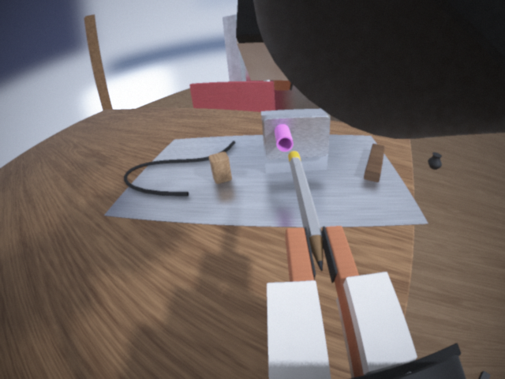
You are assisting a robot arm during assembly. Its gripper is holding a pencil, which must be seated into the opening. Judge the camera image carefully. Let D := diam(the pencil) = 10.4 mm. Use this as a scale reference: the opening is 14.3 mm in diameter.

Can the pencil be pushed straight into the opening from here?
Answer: Not yet. Move the pencil 5.3 mm left. Then push it straight in.

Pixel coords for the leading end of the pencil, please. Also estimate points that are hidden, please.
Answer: (293, 155)

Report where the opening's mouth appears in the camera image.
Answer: (285, 144)

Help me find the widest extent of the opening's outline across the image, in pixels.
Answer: 14 px

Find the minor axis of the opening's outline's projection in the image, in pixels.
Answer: 12 px

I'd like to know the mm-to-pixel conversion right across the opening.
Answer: 1.0

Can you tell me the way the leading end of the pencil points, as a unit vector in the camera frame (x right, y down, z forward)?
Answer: [0.00, -0.56, 0.83]

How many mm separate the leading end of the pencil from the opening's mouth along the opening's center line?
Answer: 31.0 mm

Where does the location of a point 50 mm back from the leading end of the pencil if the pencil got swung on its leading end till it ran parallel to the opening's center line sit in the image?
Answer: (301, 186)

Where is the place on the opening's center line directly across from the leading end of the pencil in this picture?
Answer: (288, 157)

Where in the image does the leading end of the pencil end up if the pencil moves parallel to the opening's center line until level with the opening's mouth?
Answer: (289, 142)
